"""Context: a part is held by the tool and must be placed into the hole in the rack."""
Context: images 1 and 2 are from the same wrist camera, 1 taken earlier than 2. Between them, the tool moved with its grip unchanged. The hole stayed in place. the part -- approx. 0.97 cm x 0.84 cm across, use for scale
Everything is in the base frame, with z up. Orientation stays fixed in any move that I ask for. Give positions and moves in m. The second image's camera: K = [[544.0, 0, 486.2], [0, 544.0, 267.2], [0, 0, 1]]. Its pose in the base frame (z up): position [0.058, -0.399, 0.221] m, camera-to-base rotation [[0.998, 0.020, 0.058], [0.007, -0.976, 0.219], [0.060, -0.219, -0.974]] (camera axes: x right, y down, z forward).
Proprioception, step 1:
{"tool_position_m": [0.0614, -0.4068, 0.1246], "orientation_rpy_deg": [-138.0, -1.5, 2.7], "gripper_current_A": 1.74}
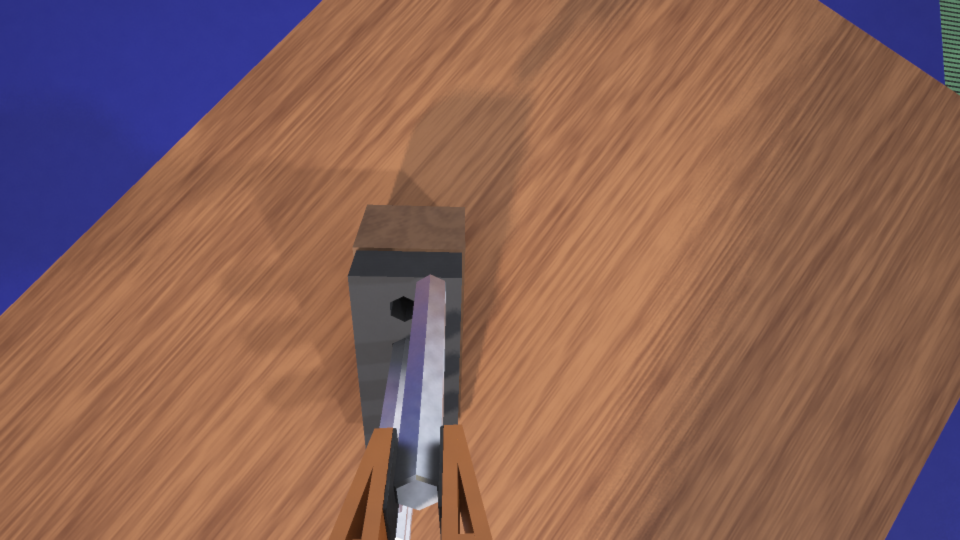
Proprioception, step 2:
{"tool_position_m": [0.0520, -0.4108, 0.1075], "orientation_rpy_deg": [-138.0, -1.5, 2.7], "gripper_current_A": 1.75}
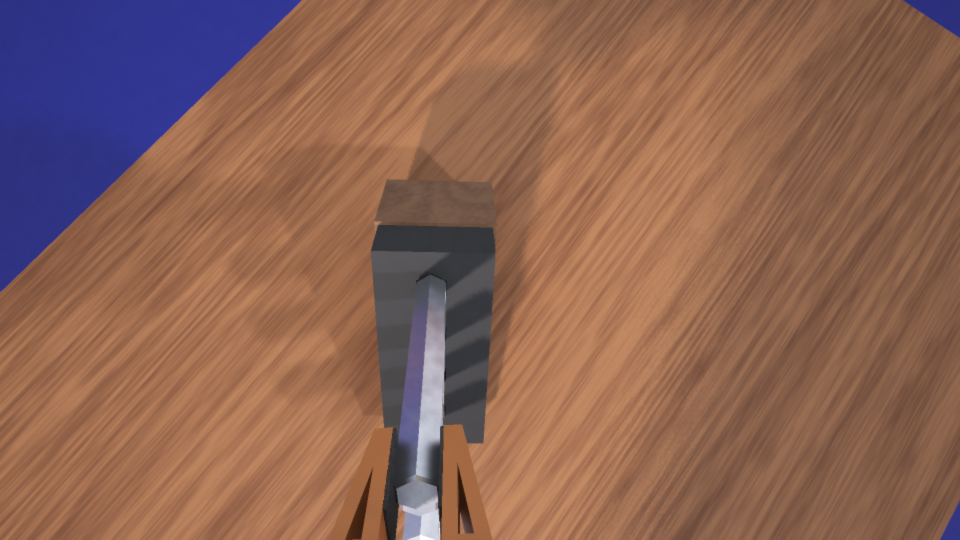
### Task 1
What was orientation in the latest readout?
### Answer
[-138.0, -1.5, 2.7]

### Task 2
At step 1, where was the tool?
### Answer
[0.0614, -0.4068, 0.1246]

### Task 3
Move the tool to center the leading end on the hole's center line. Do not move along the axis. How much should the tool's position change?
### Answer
[-0.0001, -0.0010, -0.0010]
